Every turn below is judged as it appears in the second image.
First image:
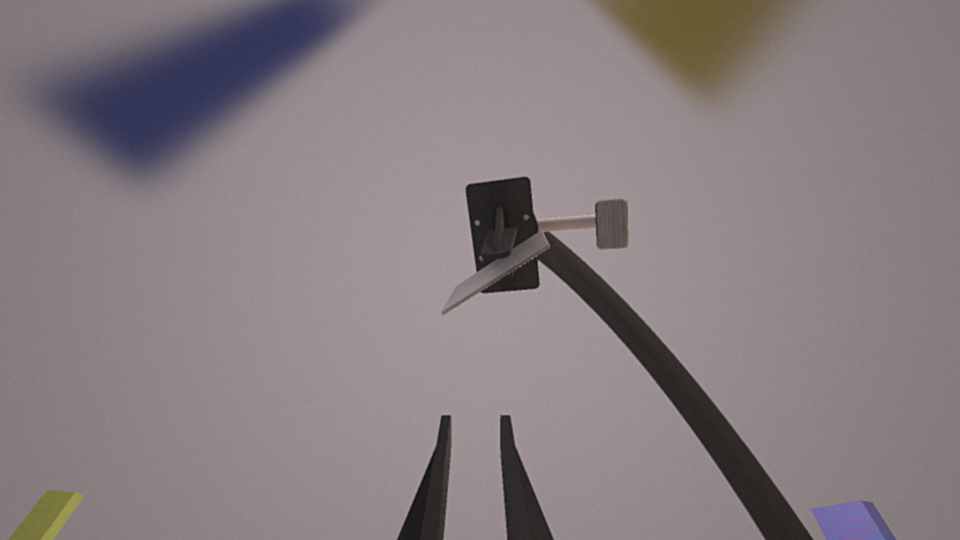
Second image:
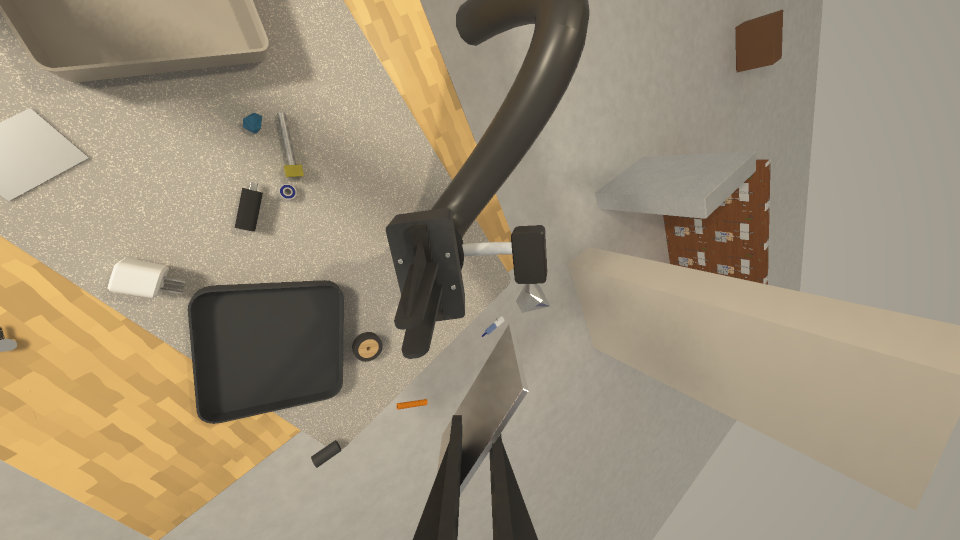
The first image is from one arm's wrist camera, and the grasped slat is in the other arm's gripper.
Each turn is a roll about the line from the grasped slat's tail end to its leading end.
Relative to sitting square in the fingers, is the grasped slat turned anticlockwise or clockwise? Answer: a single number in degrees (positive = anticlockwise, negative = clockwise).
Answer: -27.7
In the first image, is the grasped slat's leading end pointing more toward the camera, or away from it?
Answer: toward
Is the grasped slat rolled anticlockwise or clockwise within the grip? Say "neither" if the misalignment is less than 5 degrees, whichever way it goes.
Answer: clockwise
